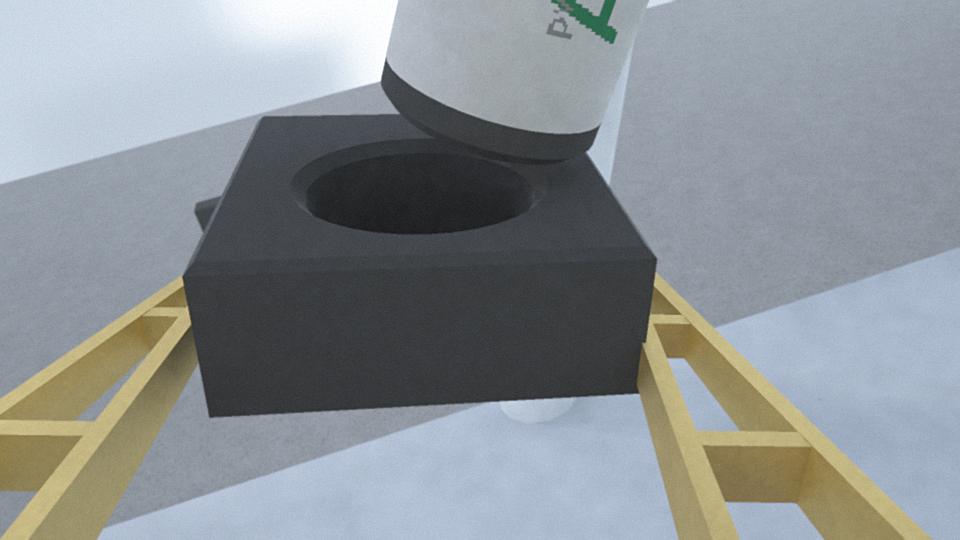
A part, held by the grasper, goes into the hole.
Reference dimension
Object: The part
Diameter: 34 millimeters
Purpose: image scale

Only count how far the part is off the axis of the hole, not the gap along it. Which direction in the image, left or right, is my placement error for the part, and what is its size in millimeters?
Right, 10.2 mm
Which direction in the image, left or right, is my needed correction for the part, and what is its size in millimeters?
Left, 10.2 mm
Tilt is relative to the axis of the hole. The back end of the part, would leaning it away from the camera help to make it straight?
Yes
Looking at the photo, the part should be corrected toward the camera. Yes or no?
Yes
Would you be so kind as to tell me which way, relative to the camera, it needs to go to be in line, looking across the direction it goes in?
Toward the camera
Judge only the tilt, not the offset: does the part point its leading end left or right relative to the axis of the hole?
left
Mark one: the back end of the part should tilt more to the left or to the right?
left
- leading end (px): (485, 117)
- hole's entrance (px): (420, 179)
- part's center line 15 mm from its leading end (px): (514, 23)
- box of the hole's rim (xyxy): [303, 142, 534, 228]
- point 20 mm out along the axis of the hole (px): (417, 48)
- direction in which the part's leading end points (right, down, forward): [-0.27, 0.81, 0.51]
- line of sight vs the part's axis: 69.7°
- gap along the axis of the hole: 8.5 mm
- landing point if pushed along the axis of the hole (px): (484, 169)
